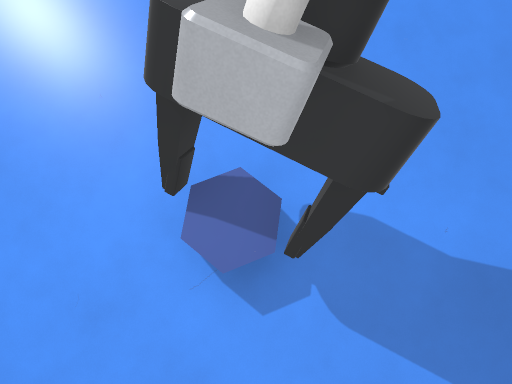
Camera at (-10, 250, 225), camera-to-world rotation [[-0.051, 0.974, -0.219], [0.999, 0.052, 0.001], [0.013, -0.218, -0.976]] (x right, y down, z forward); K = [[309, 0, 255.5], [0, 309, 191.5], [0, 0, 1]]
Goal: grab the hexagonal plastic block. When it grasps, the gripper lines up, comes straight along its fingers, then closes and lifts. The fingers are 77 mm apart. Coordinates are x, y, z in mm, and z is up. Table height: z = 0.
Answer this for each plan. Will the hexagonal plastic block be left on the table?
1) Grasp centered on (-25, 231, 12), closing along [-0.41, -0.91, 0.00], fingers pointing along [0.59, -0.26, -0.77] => No
